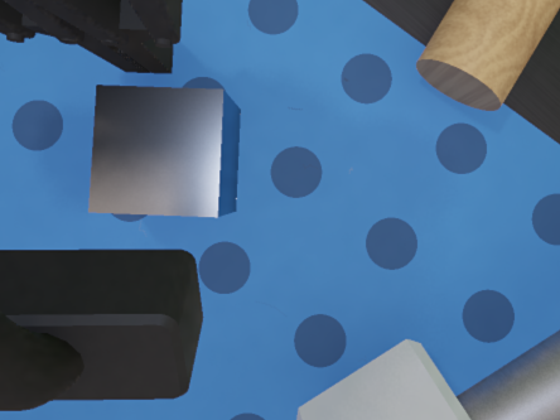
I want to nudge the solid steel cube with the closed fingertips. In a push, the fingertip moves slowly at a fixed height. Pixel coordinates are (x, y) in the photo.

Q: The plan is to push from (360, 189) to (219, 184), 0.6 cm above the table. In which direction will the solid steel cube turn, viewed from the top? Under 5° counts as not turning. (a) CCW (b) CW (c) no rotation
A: b
